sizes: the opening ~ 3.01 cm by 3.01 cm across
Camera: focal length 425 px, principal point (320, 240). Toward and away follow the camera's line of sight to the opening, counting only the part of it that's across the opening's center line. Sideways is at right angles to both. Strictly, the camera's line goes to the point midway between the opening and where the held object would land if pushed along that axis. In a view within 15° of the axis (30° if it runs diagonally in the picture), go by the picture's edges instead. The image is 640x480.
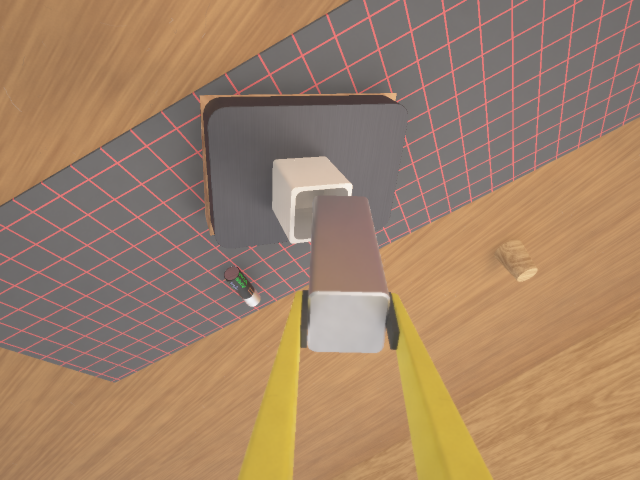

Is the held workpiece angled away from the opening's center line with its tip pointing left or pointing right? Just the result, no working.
right
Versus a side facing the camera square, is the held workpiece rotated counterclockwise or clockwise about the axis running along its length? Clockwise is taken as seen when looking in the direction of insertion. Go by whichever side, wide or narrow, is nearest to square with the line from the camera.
clockwise
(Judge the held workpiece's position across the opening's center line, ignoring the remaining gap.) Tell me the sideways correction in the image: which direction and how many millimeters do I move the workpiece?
Left, 6.2 mm
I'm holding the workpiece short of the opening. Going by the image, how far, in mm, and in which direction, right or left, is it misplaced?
6.2 mm, right
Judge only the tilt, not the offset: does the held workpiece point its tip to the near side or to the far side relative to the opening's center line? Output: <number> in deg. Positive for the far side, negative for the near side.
+14
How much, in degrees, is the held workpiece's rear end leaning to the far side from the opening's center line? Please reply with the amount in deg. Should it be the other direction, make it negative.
-14
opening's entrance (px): (320, 214)
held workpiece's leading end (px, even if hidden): (339, 220)
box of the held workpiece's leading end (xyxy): [313, 195, 367, 242]
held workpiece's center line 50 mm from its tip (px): (343, 274)
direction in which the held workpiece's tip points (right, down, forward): [0.01, -0.50, 0.86]
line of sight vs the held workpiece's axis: 28 degrees
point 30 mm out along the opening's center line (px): (341, 243)
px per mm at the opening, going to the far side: 1.5
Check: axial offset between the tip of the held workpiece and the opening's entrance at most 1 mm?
no
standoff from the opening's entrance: 13.4 mm
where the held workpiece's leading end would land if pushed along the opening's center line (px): (330, 208)
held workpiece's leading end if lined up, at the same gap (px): (329, 226)
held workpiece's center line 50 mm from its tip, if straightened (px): (382, 276)
